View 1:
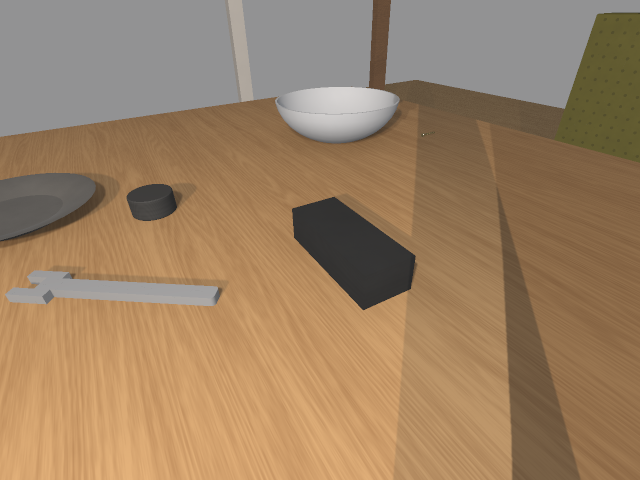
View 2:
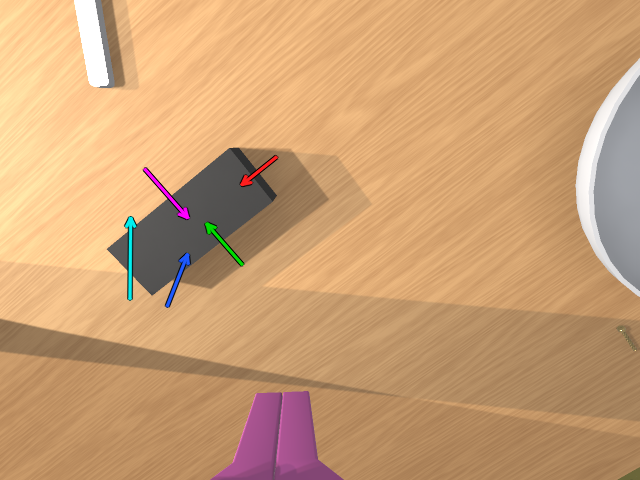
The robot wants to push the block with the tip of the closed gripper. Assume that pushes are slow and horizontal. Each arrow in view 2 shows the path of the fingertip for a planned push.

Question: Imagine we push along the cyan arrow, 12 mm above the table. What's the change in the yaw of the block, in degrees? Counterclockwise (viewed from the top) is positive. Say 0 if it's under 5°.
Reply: -25
